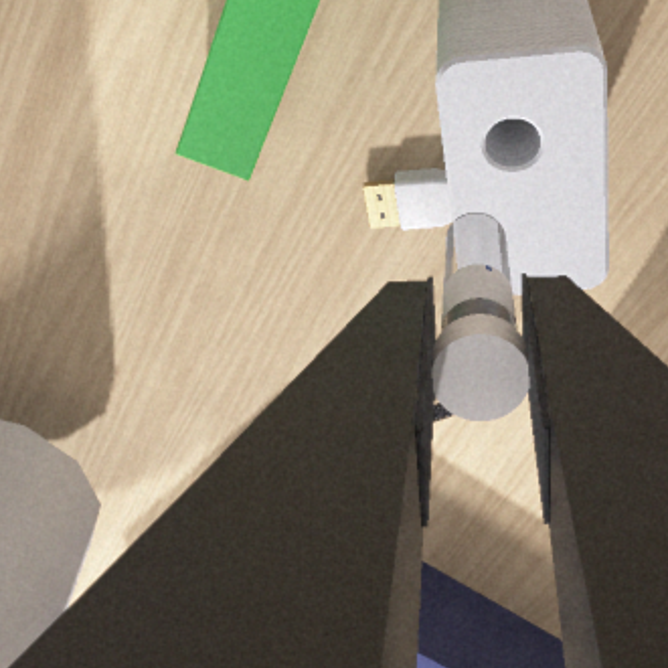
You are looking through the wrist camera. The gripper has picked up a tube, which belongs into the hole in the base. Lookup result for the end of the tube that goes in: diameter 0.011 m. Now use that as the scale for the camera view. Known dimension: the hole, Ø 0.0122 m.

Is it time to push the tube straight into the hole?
Not yet. Swing the tube's back end 14 degrees further from the camera, pivoting on its leading end. Shift the tube 8.6 mm to the right and 2.8 mm further from the camera. Then guide it straight in.
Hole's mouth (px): [512, 144]
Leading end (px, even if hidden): [475, 238]
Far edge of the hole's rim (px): [514, 168]
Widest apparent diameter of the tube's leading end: 54 px
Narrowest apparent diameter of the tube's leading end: 50 px
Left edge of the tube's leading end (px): [448, 240]
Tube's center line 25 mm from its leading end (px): [477, 296]
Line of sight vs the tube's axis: 21 degrees
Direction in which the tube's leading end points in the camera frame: [0.02, -0.36, 0.93]
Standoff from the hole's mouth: 38.1 mm
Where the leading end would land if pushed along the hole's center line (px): [472, 136]
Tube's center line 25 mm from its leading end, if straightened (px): [478, 328]
